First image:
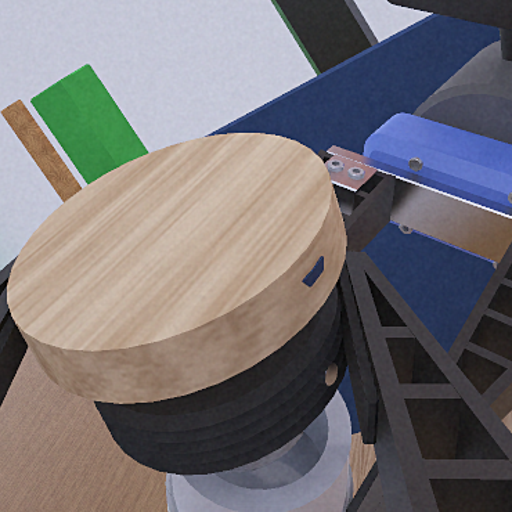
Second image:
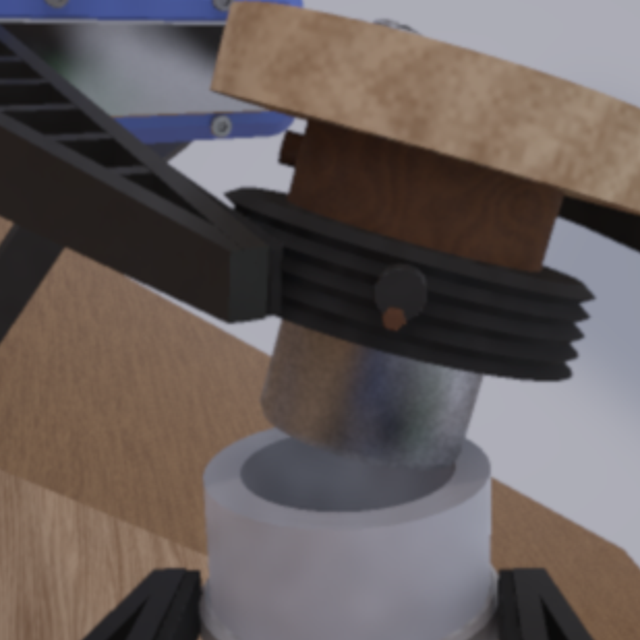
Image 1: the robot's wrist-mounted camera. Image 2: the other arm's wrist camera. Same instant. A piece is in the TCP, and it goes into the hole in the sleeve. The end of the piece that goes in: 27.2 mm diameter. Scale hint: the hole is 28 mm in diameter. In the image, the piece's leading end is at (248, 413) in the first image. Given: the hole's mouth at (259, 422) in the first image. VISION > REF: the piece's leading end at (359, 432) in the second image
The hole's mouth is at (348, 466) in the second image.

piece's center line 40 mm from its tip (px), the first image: (182, 256)
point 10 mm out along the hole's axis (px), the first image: (259, 389)
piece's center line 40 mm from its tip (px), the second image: (441, 136)
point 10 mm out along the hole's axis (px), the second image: (347, 393)
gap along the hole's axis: 4.0 mm
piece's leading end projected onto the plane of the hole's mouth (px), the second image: (359, 460)
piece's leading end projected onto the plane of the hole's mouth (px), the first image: (248, 426)
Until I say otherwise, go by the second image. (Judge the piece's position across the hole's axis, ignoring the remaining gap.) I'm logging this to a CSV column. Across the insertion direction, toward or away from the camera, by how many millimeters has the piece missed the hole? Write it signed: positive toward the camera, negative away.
-1.7
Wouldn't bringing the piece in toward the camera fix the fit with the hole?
Yes
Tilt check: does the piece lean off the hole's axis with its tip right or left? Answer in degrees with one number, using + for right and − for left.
-16
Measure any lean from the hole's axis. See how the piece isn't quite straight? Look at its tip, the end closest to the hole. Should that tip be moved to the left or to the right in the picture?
Right
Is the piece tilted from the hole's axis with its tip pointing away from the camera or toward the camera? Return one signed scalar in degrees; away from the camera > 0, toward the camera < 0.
-5
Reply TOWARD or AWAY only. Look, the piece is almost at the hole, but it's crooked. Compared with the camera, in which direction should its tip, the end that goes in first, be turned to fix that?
AWAY
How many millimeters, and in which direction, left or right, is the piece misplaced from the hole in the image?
1.4 mm, right
